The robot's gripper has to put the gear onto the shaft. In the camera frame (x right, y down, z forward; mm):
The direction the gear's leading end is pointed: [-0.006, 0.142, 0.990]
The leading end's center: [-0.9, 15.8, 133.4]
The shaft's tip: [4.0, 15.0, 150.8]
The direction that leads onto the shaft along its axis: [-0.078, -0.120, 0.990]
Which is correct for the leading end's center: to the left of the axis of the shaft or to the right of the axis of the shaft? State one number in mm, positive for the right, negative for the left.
-6.3
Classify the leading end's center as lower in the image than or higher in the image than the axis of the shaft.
Higher
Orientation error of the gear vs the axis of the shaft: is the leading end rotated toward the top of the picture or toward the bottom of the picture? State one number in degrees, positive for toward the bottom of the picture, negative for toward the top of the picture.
15
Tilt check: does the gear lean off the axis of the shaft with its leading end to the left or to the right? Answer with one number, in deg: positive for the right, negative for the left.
4
